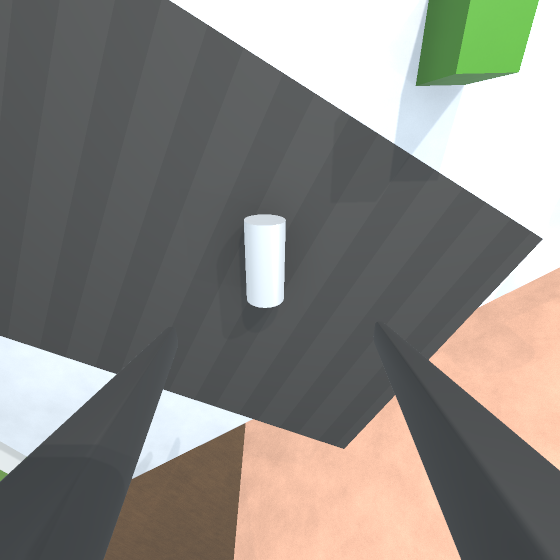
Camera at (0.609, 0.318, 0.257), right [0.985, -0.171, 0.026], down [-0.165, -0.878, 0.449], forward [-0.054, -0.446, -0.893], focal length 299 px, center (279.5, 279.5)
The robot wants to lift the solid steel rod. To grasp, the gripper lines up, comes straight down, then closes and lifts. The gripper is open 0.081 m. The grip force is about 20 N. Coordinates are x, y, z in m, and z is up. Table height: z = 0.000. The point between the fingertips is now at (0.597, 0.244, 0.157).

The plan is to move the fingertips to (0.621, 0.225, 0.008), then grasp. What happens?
A finger hits the solid steel rod on the way in.

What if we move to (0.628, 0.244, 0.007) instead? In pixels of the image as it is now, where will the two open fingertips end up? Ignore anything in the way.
(261, 221) and (355, 219)

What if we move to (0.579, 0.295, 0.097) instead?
(143, 191) and (300, 188)
